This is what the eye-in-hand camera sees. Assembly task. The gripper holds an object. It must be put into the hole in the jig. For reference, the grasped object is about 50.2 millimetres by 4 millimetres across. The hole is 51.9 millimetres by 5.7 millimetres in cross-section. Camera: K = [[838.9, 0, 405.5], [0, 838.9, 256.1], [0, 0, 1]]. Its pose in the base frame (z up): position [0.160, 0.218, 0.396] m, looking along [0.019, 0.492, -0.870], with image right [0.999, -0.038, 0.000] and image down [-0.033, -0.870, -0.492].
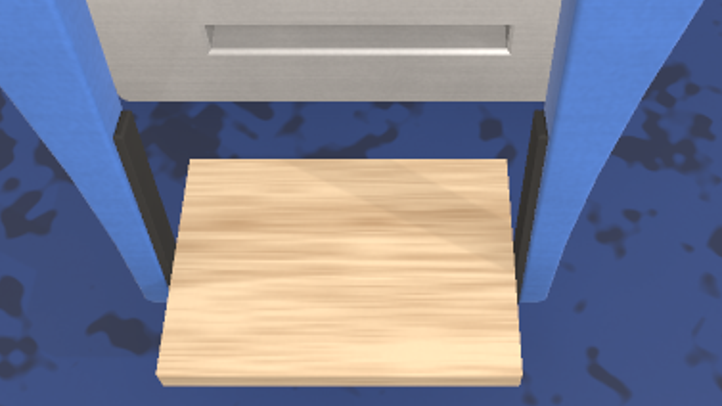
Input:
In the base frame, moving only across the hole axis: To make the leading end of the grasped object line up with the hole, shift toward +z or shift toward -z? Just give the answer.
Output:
+z

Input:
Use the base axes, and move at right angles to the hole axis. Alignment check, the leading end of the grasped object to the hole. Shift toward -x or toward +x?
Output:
+x

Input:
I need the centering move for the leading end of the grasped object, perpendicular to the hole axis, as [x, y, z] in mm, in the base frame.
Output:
[0.9, 0.0, 2.7]

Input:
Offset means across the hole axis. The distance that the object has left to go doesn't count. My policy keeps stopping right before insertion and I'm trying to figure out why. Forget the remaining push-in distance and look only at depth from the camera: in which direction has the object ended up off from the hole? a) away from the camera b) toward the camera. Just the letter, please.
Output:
a

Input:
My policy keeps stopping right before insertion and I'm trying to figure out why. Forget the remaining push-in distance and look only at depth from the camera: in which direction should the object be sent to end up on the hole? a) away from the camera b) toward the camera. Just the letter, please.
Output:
b

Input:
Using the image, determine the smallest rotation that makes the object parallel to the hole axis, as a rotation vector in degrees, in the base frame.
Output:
[0, 0, 0]

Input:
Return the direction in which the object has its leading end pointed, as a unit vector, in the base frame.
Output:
[0.04, 1.00, -0.01]
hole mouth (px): (358, 39)
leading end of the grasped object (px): (349, 165)
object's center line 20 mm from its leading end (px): (344, 274)
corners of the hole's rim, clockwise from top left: (203, 27), (510, 27), (507, 51), (210, 51)
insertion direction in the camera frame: [0.00, -0.87, 0.49]
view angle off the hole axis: 46°

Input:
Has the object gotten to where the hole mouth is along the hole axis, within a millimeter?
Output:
no
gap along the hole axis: 24.5 mm
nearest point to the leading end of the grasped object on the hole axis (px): (353, 155)
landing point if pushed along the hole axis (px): (353, 50)
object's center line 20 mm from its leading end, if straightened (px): (344, 275)
